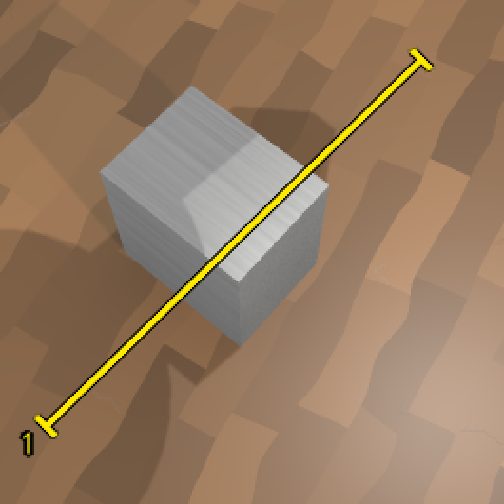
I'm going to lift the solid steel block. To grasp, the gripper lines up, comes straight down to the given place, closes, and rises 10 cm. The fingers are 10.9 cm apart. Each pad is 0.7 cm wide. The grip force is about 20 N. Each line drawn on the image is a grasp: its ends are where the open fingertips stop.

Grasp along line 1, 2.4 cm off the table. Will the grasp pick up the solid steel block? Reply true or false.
true
